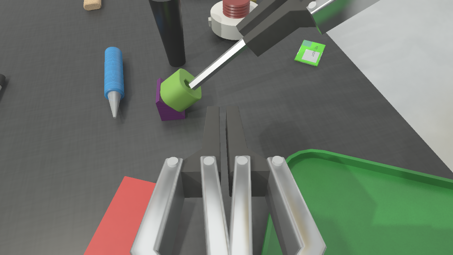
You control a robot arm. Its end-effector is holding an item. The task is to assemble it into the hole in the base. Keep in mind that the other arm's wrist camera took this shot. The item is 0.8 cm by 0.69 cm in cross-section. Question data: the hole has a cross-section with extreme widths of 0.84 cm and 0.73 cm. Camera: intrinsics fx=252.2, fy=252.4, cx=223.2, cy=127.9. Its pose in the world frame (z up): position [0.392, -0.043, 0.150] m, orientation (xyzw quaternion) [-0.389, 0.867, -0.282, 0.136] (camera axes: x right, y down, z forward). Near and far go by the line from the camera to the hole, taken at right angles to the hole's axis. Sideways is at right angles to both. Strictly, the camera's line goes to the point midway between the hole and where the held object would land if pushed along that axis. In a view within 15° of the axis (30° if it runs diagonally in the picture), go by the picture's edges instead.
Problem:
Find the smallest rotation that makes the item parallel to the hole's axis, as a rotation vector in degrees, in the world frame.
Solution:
[-2, -3, -4]
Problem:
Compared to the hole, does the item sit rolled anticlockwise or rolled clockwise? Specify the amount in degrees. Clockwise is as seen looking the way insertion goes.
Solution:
Hard to tell from this view: probably between 12° clockwise and 35° anticlockwise. A closer look or another angle would help.
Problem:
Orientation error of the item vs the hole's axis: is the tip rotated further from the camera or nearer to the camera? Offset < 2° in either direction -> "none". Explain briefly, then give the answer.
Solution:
If it were straight, the item would be seen about 62° from end-on
It's seen about 67° from end-on
Its rear end leans 67 - 62 = 5° further from the camera, so its tip points nearer to the camera
Answer: Nearer
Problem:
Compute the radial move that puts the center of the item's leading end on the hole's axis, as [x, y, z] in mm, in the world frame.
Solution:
[3.4, -0.9, 1.6]
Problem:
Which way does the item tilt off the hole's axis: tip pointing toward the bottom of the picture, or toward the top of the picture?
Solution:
Down
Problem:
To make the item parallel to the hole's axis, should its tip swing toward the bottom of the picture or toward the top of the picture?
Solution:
Up
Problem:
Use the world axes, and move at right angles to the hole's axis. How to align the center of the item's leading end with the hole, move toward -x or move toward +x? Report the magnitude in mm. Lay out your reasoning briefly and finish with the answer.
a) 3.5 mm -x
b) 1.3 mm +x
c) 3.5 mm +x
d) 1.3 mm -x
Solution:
Move toward the bottom of the picture ≈ -3.6 mm, along [-0.75, -0.09, -0.65]
Move further from the camera ≈ 1.6 mm, along [0.47, -0.76, -0.45]
x: -3.6 × -0.75 + 1.6 × 0.47 = 3.5 mm
Answer: c
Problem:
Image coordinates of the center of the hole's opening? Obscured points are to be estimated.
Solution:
x=187, y=83
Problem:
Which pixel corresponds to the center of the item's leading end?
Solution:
x=191, y=86
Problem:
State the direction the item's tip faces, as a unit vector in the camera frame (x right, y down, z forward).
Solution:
[-0.76, 0.52, 0.39]
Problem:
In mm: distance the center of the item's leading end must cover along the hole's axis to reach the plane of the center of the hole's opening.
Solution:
1.9 mm
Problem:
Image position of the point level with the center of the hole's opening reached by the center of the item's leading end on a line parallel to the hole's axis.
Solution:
x=189, y=87
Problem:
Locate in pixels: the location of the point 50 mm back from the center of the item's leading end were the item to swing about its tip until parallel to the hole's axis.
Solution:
x=241, y=50
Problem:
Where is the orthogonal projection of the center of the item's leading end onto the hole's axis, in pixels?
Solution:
x=189, y=82
